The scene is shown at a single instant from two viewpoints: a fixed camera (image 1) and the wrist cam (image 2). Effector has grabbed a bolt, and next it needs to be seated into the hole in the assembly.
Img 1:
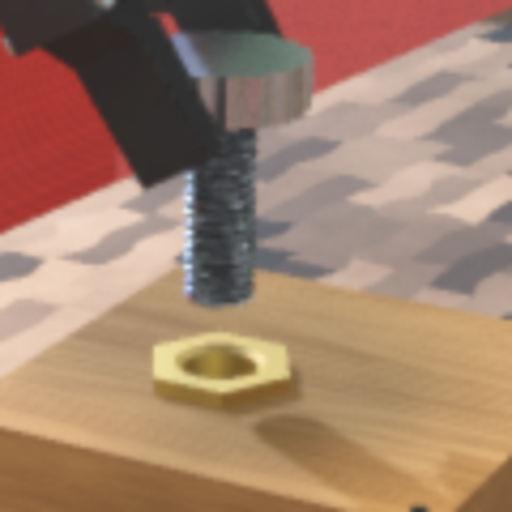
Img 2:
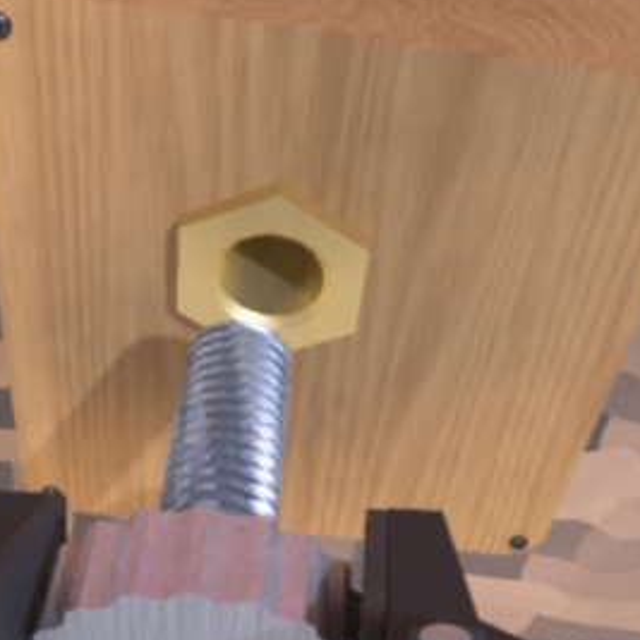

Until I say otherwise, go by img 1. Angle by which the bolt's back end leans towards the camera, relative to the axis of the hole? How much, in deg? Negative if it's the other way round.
-1

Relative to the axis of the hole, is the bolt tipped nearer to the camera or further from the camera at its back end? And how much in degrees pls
1° further

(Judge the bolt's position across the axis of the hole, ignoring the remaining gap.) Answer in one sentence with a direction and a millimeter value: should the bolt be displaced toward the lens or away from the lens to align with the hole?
It should be displaced 3 mm away from the lens.

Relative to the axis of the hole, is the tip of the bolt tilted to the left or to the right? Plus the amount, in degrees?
0°
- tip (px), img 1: [219, 297]
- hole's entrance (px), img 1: [220, 361]
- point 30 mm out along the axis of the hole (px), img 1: [221, 235]
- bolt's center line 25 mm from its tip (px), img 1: [220, 189]
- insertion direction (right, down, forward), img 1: [-0.02, 0.93, 0.37]
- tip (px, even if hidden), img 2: [240, 356]
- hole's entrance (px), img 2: [270, 283]
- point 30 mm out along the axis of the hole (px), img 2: [251, 416]
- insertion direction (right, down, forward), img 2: [0.02, -0.70, 0.71]
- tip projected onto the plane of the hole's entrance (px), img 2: [251, 286]
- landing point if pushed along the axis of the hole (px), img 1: [218, 366]

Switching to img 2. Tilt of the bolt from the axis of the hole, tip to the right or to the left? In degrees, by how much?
1° left
